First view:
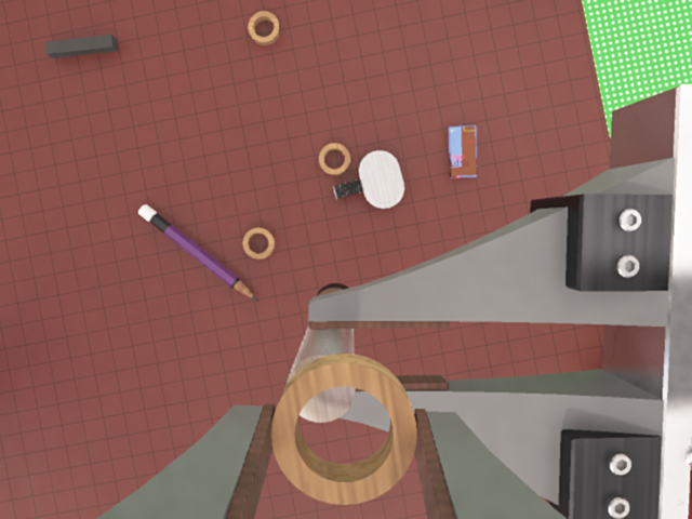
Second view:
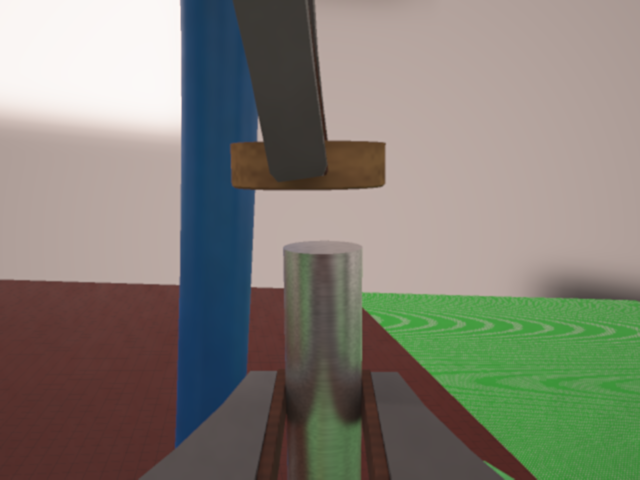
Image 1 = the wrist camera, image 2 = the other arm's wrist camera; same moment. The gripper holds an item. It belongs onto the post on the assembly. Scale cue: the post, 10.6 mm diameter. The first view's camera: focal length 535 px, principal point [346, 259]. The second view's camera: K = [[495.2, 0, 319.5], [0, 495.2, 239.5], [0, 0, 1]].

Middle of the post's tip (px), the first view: [320, 388]
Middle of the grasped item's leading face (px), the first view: [344, 419]
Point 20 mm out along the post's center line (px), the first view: [311, 444]
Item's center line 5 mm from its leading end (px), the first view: [344, 434]
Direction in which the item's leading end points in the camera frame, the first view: [0.01, -0.08, 1.00]
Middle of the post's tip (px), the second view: [322, 246]
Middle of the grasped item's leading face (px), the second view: [308, 186]
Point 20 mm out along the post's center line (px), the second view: [321, 91]
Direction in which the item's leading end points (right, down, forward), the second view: [0.01, 0.99, 0.15]
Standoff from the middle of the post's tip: 8.2 mm
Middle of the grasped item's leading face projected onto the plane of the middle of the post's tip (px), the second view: [309, 251]
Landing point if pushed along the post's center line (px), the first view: [345, 399]

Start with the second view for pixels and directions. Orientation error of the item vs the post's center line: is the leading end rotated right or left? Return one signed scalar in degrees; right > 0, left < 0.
0

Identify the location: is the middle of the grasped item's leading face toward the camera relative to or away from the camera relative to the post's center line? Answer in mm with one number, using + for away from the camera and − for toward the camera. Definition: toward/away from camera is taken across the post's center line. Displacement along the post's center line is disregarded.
-3.7
